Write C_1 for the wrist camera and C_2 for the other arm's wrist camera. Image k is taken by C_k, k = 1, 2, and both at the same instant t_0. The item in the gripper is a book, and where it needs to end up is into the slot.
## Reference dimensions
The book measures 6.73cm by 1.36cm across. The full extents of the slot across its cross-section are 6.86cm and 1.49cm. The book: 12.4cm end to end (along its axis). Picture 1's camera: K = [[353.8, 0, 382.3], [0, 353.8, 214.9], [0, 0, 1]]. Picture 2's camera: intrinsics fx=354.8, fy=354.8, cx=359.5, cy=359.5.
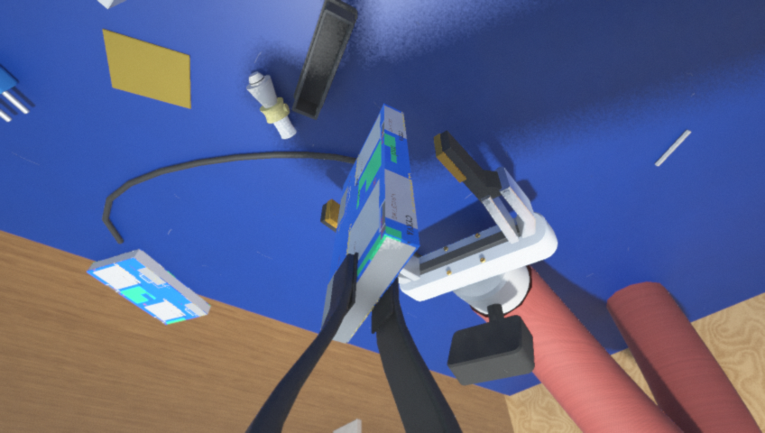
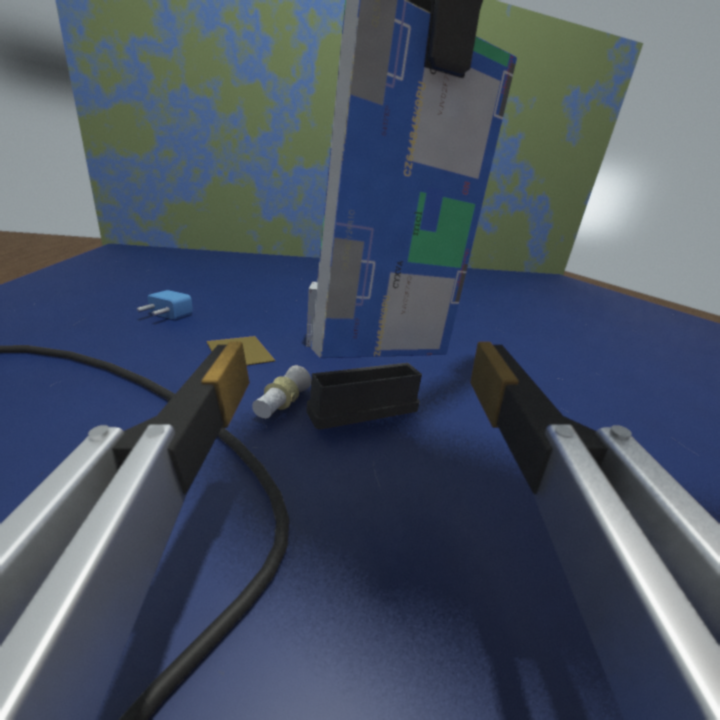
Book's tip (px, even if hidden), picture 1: (371, 151)
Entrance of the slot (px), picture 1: (320, 70)
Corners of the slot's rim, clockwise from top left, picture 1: (327, 14), (349, 25), (314, 116), (295, 108)
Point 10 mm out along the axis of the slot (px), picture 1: (318, 76)
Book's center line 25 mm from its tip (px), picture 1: (370, 170)
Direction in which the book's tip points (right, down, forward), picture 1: [0.00, -0.61, 0.79]
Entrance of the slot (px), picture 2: (368, 374)
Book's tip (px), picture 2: (382, 351)
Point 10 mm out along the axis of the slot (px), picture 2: (370, 360)
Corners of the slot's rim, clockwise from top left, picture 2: (315, 374), (407, 364), (418, 373), (323, 385)
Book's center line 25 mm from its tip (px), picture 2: (391, 300)
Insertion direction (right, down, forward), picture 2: [-0.11, 0.90, 0.42]
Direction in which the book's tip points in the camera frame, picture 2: [-0.14, 0.93, 0.34]
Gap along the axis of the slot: 39 mm
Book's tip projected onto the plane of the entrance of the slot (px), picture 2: (372, 419)
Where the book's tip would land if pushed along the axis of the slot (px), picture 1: (371, 123)
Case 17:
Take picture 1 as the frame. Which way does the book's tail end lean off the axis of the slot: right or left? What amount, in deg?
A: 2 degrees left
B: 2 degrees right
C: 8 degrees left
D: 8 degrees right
A
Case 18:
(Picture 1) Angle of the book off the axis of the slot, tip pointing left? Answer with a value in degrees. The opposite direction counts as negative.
-2
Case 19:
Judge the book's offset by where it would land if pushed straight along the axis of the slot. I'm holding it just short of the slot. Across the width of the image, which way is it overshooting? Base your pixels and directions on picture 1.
To the right.
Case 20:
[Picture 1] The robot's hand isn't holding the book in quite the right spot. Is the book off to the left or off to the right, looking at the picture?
It's off to the right.
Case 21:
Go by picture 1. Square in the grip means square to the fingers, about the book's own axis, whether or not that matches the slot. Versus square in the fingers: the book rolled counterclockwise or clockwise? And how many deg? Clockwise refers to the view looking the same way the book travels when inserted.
0 degrees
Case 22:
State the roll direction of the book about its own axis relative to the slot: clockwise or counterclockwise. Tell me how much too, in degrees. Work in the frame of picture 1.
0 degrees
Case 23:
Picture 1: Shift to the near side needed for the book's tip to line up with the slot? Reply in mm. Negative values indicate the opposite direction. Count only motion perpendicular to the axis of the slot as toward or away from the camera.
34
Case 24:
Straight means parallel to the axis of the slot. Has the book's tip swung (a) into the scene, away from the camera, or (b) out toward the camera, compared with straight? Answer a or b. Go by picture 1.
a
